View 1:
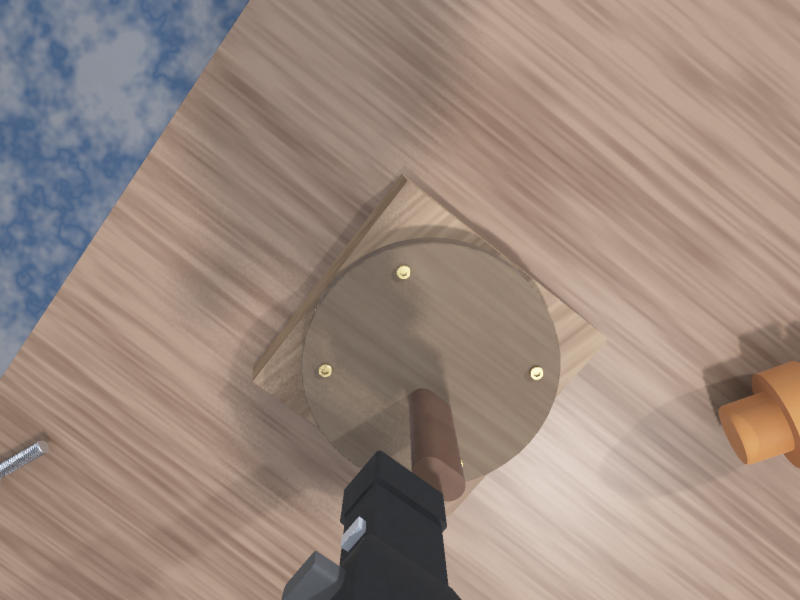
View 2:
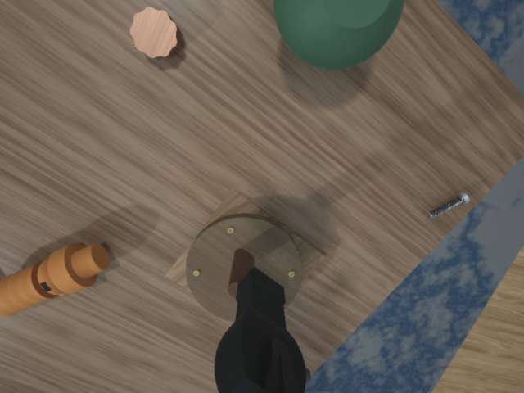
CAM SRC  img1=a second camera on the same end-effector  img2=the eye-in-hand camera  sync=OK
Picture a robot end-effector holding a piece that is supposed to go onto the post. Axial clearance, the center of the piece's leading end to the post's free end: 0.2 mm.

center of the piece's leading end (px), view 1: [393, 493]
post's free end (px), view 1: [438, 479]
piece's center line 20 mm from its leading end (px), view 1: [393, 539]
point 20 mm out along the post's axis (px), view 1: [444, 524]
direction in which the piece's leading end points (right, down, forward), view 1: [-0.01, -0.26, 0.97]
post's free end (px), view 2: [239, 292]
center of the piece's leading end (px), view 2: [260, 286]
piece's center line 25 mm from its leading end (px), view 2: [260, 314]
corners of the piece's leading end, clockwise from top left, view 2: [253, 265], [284, 287], [267, 307], [236, 286]
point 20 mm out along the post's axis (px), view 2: [237, 315]
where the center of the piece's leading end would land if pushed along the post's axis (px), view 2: [260, 286]
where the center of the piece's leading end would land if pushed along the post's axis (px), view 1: [393, 492]

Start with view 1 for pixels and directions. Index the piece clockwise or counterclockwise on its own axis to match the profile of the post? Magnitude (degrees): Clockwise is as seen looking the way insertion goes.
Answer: counterclockwise, 0.2 degrees

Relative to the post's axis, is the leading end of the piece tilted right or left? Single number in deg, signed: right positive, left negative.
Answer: 0.0

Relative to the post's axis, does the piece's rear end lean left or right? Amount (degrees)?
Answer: 0.0 degrees

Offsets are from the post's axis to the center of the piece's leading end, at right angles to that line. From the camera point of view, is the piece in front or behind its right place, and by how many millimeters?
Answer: Behind, 3.1 mm

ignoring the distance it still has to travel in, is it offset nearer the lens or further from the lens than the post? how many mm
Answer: further from the lens, 3.1 mm

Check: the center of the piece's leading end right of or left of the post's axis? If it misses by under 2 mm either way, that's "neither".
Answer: left

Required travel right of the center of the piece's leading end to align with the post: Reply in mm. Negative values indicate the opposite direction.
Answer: +11.7

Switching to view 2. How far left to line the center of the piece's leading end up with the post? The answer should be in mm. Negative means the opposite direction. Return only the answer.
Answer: +11.2

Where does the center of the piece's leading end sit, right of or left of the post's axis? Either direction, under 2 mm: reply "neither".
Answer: right
